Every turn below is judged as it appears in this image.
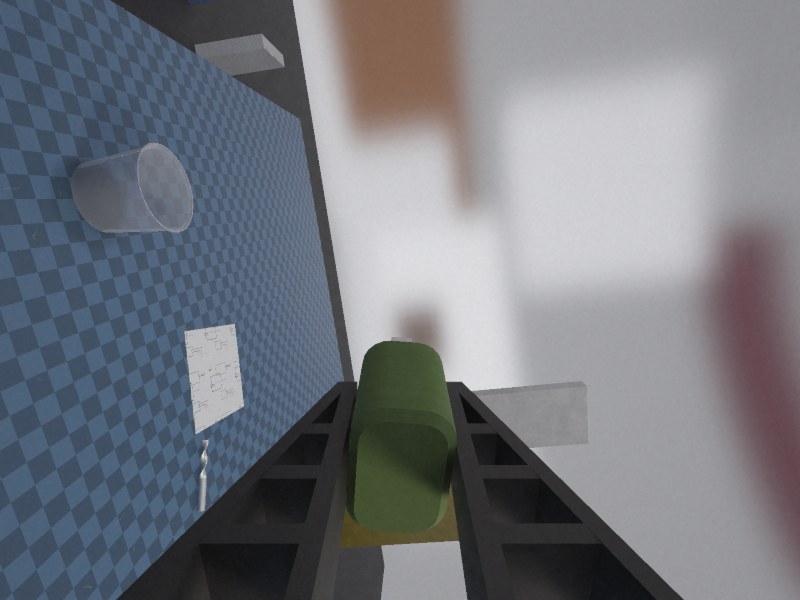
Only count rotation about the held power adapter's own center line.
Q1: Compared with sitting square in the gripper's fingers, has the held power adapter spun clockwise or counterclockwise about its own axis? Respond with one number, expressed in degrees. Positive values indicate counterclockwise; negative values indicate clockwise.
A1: -5
